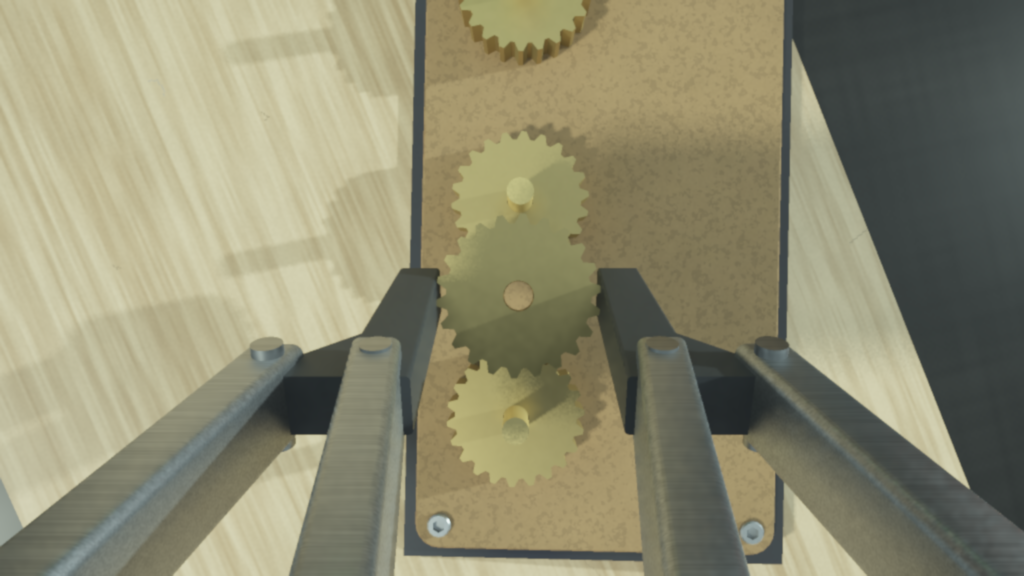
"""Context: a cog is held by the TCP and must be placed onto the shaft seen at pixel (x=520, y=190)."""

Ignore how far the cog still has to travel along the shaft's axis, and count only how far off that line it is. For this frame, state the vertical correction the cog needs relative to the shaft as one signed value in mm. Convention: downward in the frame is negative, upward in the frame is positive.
+20 mm
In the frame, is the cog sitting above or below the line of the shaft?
Below
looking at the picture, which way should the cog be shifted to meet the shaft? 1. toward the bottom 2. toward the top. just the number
2
